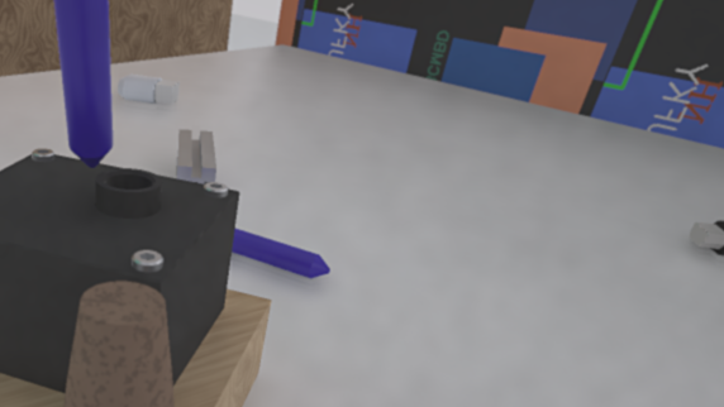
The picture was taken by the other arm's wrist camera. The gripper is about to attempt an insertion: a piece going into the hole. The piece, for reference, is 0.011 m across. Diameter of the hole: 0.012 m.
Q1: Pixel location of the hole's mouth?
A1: [129, 179]
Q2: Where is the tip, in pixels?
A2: [92, 165]
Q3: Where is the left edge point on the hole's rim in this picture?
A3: [105, 178]
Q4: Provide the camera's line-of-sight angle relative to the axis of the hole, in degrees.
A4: 70°
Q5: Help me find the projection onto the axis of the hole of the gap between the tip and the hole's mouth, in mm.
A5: 2 mm
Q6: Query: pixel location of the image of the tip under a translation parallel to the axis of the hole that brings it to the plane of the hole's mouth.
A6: [92, 173]
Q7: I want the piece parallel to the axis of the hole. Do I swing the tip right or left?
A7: left
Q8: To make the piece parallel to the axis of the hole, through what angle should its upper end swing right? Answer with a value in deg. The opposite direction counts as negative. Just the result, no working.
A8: 3
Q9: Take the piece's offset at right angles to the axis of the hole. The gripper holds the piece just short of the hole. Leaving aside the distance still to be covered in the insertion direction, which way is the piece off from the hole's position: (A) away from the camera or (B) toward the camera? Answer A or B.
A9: A
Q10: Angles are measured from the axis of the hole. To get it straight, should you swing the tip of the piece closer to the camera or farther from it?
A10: closer
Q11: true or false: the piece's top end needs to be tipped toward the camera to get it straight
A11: false
